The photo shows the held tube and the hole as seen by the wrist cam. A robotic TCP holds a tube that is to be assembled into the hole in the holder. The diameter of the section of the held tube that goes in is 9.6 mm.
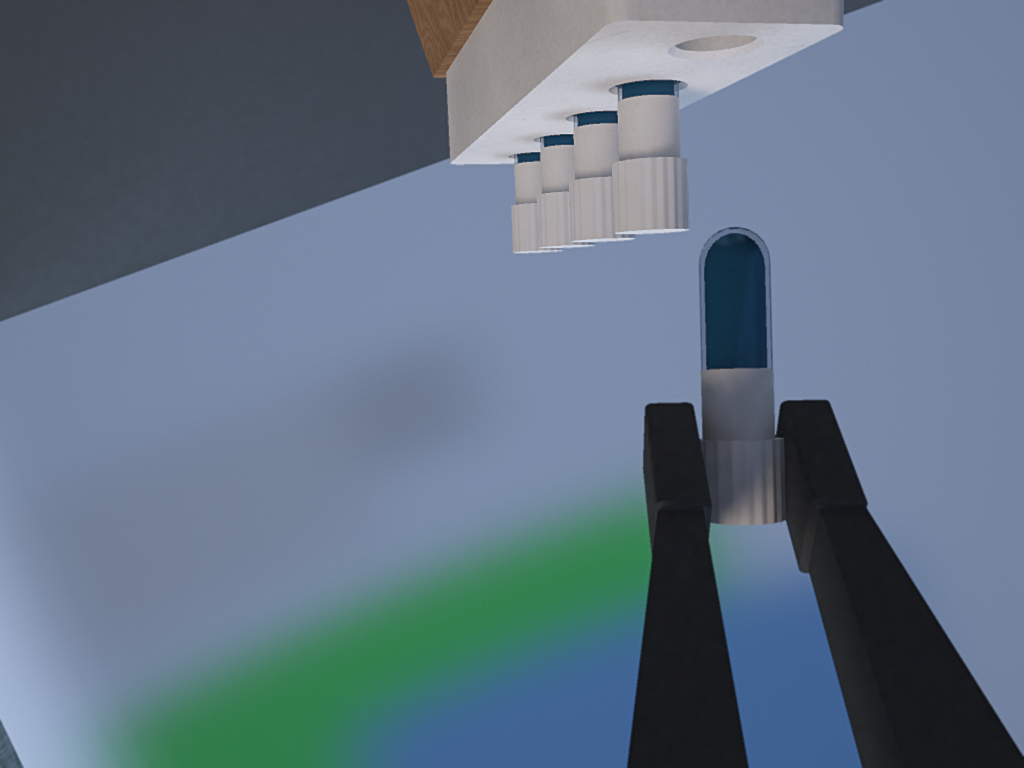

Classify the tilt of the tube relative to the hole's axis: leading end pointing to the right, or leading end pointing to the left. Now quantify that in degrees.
left, 0.5 deg

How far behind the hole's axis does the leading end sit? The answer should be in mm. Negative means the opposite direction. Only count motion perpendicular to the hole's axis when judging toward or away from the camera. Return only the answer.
+2.6

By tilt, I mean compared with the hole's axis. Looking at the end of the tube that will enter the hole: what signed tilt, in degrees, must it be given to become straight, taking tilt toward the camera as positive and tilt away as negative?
7.1°

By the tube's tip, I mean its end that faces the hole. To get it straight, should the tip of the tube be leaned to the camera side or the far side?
Lean it 7.1° to the camera side.

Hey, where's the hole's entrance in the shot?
(715, 47)

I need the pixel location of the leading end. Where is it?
(733, 228)

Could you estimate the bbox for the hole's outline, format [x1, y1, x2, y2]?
[674, 37, 757, 57]

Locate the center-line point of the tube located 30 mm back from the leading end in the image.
(738, 447)

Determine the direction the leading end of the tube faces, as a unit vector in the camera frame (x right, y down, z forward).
[-0.02, -1.00, 0.01]

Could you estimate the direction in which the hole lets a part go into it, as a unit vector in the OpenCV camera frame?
[-0.04, -0.99, -0.11]

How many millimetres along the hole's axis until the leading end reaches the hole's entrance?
23.4 mm

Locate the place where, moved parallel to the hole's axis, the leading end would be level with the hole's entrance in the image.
(730, 51)
